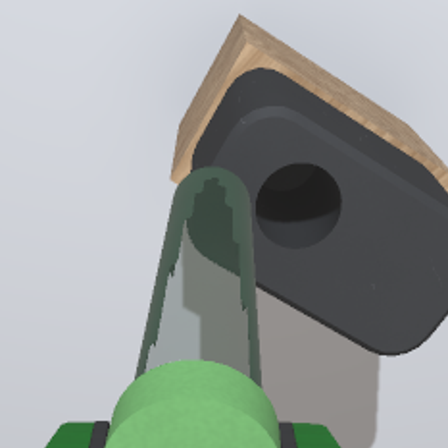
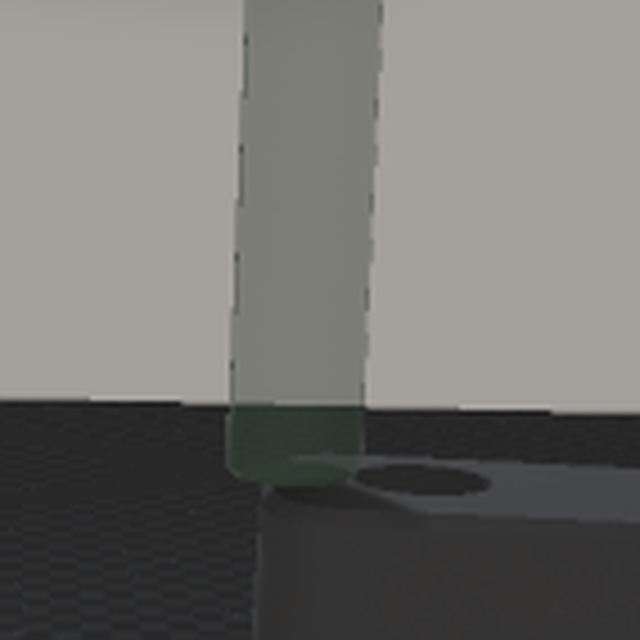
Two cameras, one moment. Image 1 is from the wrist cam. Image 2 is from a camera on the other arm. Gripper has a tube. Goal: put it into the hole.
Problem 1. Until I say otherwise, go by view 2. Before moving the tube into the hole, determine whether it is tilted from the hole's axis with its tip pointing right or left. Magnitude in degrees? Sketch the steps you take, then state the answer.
Tip at (293, 473)
50 mm back along its center line: (311, 82)
If it were straight, that would be at (318, 83)
The difference has a component of 7.3 px left
At about 8.01 px/mm, that's 7.3 / 8.01 = 0.9 mm
Its rear end leans asin(0.9 / 50) = 1° that way, so its tip points right
Final answer: right, 1°
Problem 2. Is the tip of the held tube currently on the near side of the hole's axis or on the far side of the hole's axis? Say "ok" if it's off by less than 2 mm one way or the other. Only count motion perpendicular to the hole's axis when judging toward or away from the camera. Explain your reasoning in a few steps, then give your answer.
View 2: tip at (293, 473), hole at (422, 479)
View 1: tip at (211, 205), hole at (298, 207)
Let g be the gap along the axis, d the offset away from view 2's camera, and s the offset to the right in view 2
s ≈ -16.8 mm
In view 2 it looks -0.2 mm out along the axis: 0.98 g + 0.21 d + 0.01 s = -0.2
In view 1 it looks -17.7 mm across the axis (right is positive): 0.78 d + 0.63 s = -17.7
Solving: g = 1.9 mm, d = -9.1 mm
Final answer: near side
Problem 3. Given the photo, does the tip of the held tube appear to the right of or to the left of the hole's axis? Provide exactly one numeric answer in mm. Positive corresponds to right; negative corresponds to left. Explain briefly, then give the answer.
Tip at (293, 473), hole at (422, 479)
Gap along the axis ≈ 1.9 mm
Pushed straight in, it lands at (292, 488)
Its miss has a component of 128.7 px left
Scale that way ≈ 7.68 px/mm
Offset = 128.7 / 7.68 = 16.8 mm
Final answer: -16.8
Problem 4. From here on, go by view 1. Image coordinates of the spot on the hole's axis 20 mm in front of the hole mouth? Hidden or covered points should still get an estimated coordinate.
(306, 237)
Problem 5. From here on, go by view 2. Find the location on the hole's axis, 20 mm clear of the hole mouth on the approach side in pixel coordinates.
(432, 331)
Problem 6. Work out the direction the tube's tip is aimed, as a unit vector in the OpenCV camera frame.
[-0.06, 0.99, 0.09]
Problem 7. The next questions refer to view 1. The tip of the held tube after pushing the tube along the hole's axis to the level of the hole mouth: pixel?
(211, 203)
